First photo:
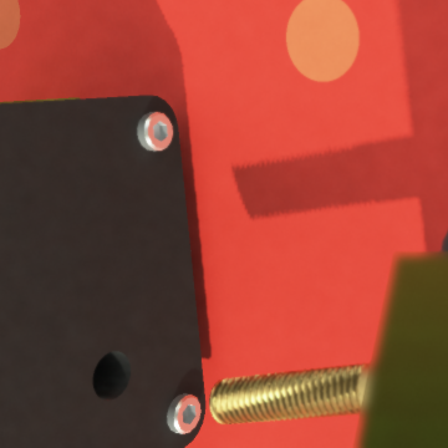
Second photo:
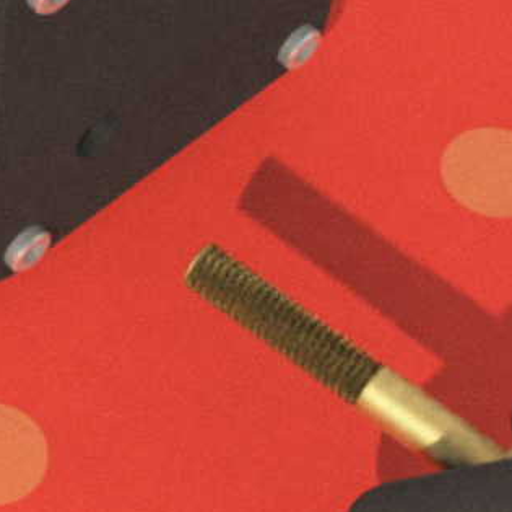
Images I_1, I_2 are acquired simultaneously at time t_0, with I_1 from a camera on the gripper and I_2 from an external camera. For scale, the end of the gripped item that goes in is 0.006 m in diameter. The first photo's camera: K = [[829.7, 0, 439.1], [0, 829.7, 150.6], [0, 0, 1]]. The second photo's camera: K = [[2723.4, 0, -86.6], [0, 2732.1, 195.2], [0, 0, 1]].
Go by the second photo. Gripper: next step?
Tilt the gripped item's rear end 7 degrees toward the bottom of the picture and 7 degrees to the near side, pivoting on its tip. Shift the gripped item 2.7 mm toward the top of the picture. Then slide it straight in.
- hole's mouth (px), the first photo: (112, 375)
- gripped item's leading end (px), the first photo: (223, 401)
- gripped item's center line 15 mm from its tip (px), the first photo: (317, 392)
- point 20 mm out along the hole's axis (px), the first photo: (223, 389)
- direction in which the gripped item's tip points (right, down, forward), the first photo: [-0.89, 0.20, 0.41]
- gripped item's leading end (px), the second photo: (197, 262)
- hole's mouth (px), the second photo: (97, 135)
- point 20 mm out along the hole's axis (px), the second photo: (225, 253)
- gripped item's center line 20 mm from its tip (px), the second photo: (350, 372)
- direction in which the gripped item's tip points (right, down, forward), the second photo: [-0.77, -0.56, 0.30]
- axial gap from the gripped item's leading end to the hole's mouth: 18.4 mm
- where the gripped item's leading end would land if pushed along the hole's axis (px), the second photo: (80, 154)
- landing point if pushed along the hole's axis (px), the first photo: (122, 387)

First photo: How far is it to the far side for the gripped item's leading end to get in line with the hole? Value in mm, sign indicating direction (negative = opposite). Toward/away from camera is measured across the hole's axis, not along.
-2.3

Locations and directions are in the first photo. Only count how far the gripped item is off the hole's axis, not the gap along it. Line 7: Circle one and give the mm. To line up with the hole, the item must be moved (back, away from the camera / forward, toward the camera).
Forward, toward the camera, 2.3 mm
